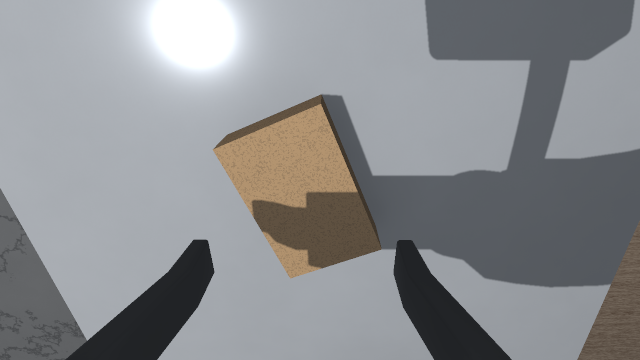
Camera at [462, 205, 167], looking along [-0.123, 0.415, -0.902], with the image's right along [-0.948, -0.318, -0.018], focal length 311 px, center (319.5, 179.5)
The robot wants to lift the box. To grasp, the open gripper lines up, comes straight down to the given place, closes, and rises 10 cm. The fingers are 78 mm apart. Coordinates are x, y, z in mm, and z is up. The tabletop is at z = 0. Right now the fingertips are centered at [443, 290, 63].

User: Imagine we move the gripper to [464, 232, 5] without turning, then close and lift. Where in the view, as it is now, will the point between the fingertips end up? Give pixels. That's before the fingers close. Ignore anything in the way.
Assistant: [305, 85]

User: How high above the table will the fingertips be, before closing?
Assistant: 5 mm

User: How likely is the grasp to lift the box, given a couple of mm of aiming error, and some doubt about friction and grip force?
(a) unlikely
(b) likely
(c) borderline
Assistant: a

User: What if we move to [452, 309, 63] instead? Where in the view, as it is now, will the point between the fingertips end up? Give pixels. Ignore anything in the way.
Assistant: [273, 283]

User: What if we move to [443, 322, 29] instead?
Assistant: [290, 259]
